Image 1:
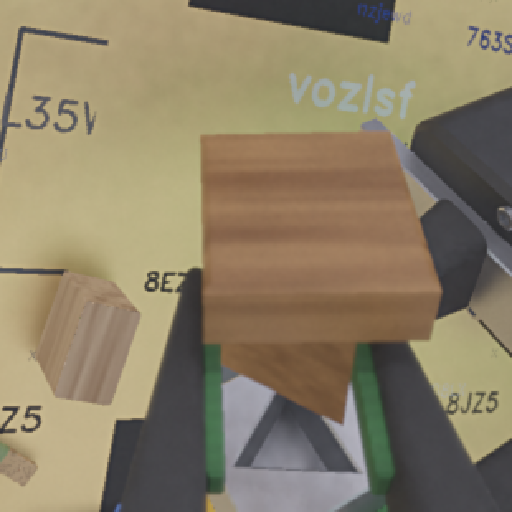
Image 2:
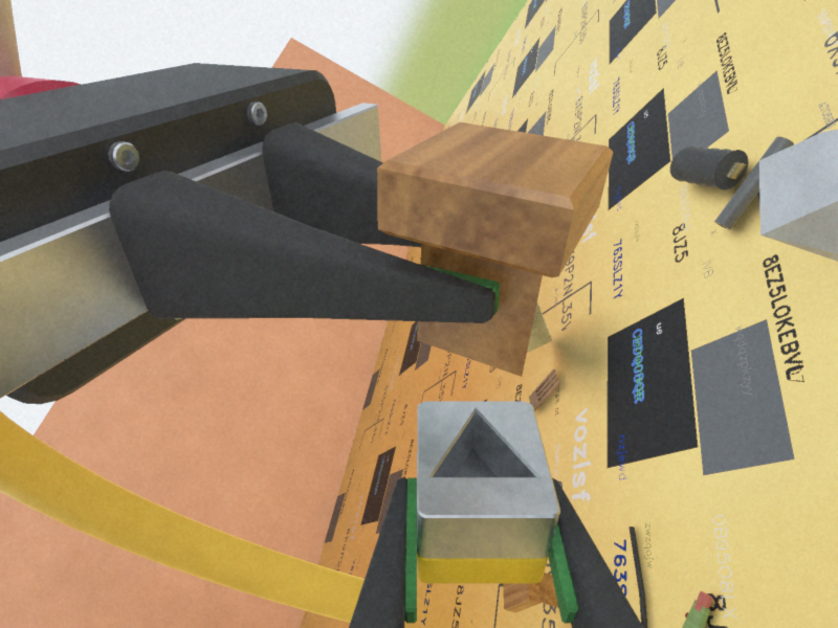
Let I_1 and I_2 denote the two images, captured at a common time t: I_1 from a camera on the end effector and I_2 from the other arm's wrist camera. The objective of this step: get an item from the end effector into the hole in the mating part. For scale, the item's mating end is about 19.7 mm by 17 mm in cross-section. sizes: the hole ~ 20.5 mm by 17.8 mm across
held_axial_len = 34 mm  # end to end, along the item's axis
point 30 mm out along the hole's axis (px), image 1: [307, 327]

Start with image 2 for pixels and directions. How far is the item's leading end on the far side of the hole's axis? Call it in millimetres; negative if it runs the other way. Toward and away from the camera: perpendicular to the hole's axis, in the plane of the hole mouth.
2.9

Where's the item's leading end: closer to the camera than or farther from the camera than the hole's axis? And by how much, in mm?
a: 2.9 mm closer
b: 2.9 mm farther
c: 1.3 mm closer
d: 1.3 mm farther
b
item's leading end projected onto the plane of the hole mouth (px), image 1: [283, 450]
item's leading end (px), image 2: [479, 340]
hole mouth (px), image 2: [481, 451]
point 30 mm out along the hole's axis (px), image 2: [493, 335]

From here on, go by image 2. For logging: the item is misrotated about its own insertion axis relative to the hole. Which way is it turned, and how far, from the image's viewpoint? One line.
clockwise 27 degrees

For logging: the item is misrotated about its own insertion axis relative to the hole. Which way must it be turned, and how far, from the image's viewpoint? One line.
counterclockwise 27 degrees
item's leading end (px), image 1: [294, 361]

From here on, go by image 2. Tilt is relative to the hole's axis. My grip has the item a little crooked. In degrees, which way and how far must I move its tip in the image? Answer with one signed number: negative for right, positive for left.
-2°
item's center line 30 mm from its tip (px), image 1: [305, 221]
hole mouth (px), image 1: [293, 431]
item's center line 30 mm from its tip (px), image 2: [500, 180]
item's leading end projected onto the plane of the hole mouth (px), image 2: [471, 439]

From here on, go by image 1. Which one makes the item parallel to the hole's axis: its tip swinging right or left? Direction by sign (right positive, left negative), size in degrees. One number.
-1
